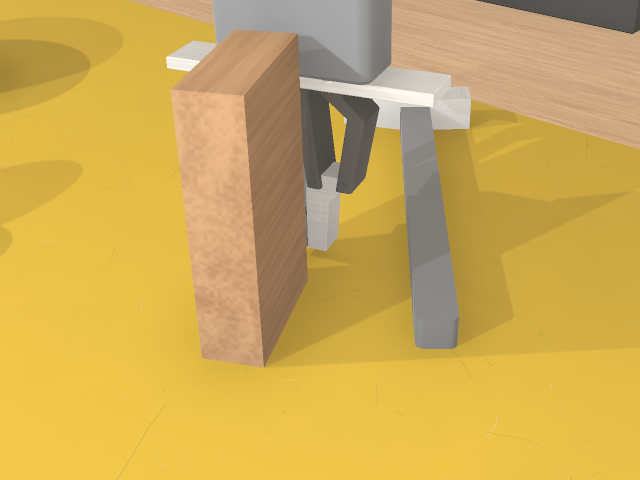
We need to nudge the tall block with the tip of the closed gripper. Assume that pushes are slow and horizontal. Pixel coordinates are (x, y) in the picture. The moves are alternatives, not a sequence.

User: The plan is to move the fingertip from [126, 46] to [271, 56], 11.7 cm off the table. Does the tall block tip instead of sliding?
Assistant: Yes.

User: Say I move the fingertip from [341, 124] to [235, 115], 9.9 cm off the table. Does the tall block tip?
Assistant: Yes.
